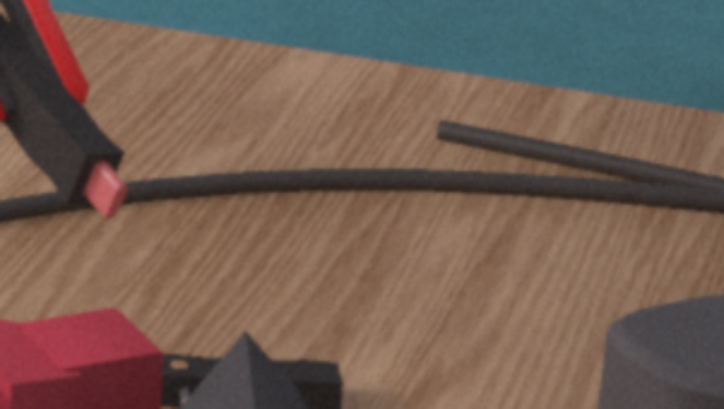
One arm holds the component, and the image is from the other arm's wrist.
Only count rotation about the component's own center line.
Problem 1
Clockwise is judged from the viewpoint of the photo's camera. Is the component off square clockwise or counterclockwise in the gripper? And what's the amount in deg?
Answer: clockwise, 10°

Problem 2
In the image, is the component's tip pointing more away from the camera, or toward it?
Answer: toward
